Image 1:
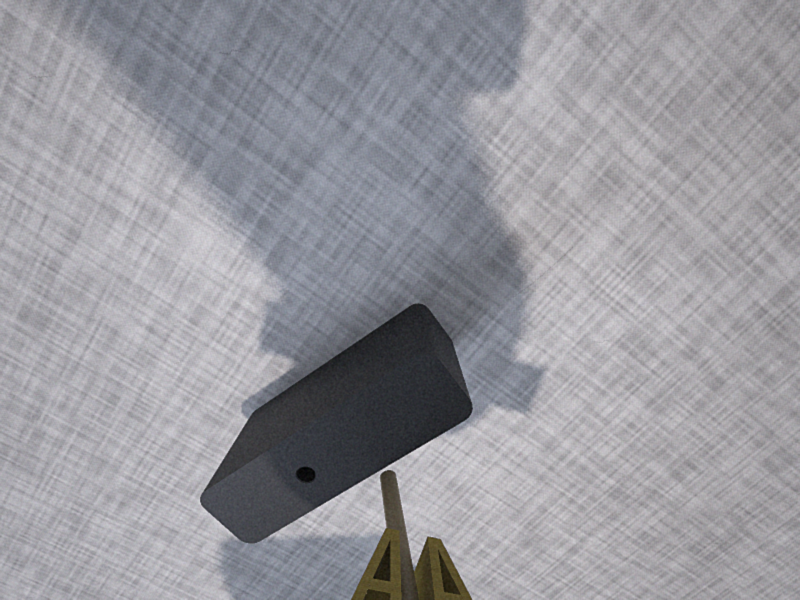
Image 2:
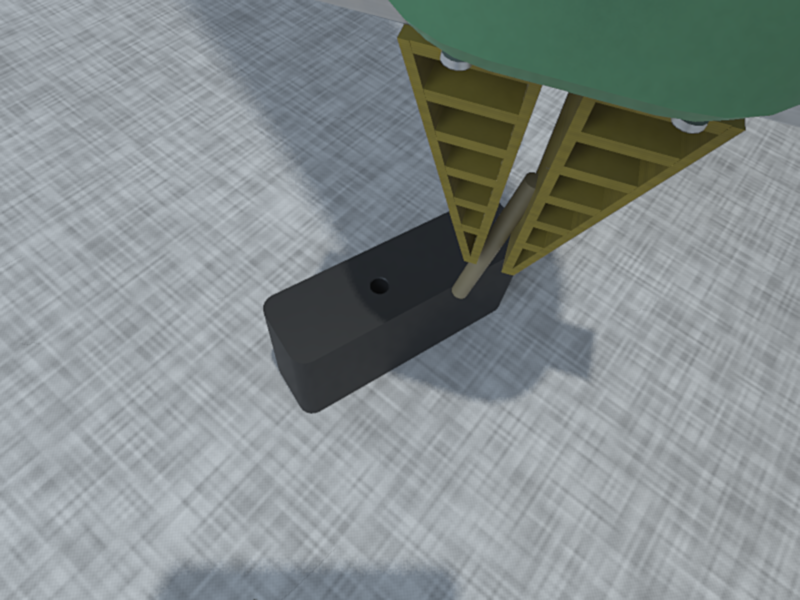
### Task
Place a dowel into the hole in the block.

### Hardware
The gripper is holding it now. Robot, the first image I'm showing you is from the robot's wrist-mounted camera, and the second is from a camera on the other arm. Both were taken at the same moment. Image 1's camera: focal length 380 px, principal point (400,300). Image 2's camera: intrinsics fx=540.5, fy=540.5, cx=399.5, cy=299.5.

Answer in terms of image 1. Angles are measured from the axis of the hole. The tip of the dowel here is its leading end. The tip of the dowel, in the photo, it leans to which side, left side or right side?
left

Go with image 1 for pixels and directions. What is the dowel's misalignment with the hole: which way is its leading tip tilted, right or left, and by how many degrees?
Left, 9 degrees
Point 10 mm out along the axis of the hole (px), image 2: (381,267)

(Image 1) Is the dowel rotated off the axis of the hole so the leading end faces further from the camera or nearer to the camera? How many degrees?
0 deg
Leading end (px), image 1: (388,476)
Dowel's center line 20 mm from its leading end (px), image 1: (397,538)
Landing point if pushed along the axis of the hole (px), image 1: (388,475)
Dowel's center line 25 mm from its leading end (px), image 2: (490,246)
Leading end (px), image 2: (459,291)
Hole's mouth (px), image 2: (379,285)
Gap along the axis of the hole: 0.5 mm
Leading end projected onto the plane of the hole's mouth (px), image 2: (459,292)
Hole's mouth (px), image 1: (305,474)

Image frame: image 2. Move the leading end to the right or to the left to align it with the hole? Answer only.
Left

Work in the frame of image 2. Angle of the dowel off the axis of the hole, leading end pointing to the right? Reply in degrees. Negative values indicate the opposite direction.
-9
